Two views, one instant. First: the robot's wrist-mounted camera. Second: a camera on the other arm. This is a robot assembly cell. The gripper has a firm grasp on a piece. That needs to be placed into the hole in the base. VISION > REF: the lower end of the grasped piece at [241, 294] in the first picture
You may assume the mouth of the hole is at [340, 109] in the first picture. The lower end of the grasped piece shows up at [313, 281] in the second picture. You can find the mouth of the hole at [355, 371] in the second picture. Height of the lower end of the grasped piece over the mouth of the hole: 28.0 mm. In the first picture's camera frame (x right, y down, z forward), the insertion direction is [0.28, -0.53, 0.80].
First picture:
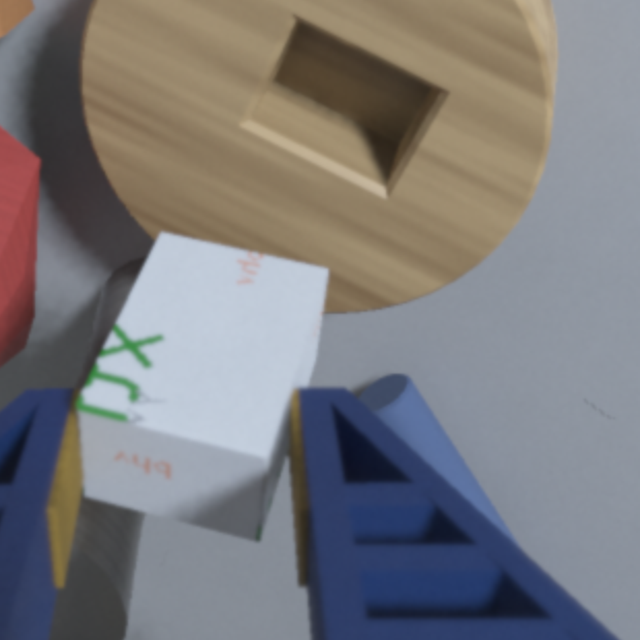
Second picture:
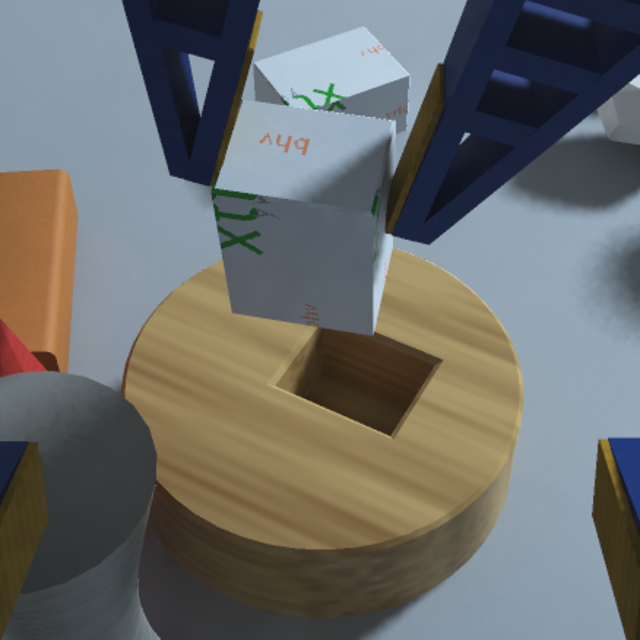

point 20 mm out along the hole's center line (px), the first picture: [304, 189]
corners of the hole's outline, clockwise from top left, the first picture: [294, 22], [439, 94], [384, 191], [247, 122]
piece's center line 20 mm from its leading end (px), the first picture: [183, 442]
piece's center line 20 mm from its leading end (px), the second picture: [306, 178]
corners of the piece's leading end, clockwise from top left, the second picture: [257, 228], [392, 248], [373, 337], [232, 314]
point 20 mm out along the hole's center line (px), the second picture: [357, 276]
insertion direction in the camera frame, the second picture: [0.00, 0.66, 0.75]
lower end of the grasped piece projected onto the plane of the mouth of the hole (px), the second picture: [316, 418]
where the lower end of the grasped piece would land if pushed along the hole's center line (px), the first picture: [299, 170]
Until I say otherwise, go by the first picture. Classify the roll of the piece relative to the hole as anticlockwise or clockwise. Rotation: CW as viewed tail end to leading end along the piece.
anticlockwise
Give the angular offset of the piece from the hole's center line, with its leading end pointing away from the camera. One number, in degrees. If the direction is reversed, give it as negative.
-9
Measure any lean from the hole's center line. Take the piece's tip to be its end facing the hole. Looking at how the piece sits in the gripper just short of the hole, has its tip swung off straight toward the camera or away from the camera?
Its tip has swung 9° toward the camera.
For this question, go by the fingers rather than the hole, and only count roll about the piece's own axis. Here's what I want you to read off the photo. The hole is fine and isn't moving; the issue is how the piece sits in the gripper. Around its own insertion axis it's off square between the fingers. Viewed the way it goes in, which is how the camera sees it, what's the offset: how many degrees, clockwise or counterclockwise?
3 degrees clockwise
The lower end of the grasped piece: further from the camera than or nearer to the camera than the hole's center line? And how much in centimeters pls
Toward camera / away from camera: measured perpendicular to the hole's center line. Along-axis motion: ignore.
further, 0.98 cm
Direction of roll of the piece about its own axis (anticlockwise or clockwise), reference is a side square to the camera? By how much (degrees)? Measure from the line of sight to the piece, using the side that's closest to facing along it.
anticlockwise, 12 degrees
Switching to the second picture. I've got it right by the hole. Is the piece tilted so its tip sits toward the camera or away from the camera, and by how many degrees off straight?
Tip away from the camera, 9°
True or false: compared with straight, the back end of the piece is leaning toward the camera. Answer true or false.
true
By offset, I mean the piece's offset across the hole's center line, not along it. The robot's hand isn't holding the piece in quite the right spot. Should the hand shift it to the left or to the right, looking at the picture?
It should shift it to the right.
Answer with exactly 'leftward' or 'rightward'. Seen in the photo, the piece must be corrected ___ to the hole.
rightward
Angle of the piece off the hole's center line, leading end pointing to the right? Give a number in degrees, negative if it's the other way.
1
